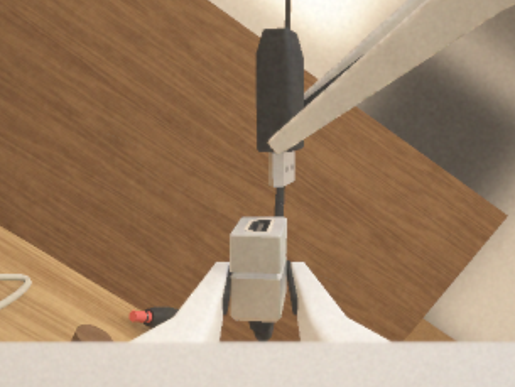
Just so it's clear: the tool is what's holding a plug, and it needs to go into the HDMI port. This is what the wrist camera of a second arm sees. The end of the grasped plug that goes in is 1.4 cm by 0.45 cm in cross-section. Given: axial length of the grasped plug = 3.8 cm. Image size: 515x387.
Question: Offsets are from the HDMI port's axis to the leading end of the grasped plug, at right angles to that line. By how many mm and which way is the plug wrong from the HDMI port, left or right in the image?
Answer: 5.8 mm right
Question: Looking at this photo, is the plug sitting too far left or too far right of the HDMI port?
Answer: It's sitting too far right.
